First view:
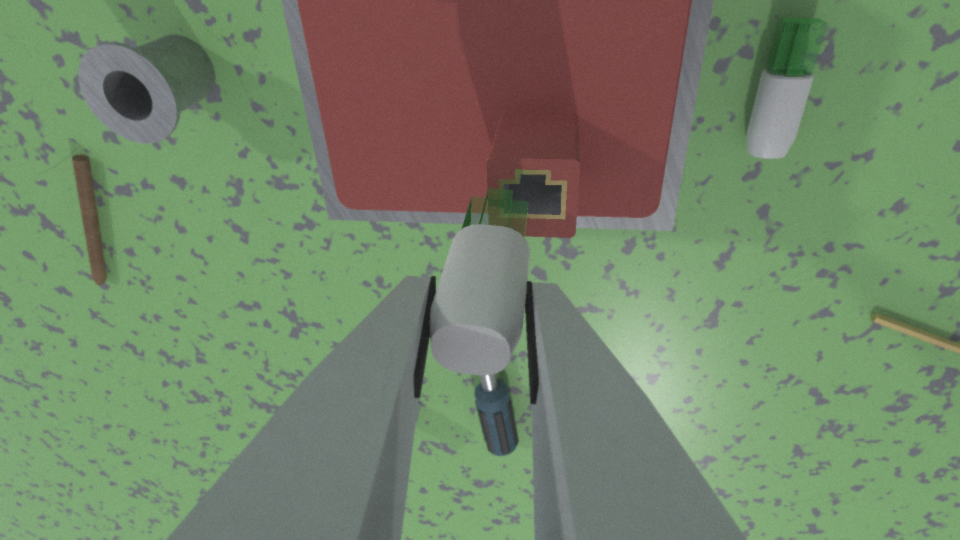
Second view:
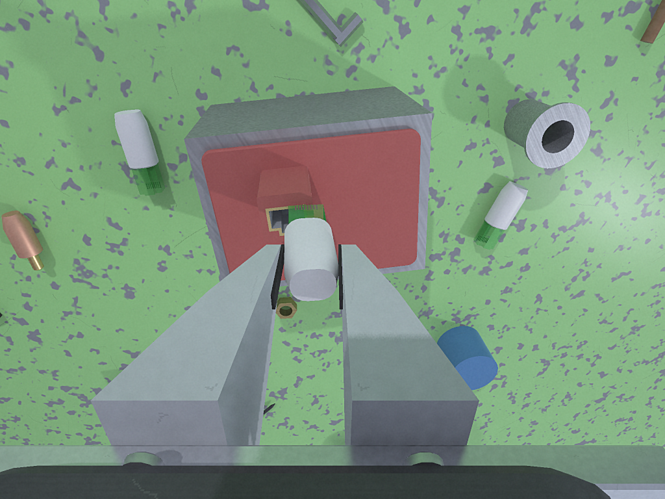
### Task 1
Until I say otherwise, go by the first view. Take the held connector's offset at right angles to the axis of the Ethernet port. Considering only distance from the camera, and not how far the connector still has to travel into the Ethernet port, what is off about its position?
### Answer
It is too far from the camera
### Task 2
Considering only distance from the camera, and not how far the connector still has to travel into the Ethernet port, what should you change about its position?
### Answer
Move it closer to the camera
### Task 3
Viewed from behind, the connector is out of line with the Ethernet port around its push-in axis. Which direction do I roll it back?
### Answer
Counterclockwise
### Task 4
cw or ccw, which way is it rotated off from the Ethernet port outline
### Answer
cw
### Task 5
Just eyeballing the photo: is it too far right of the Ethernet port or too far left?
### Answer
It's too far left.
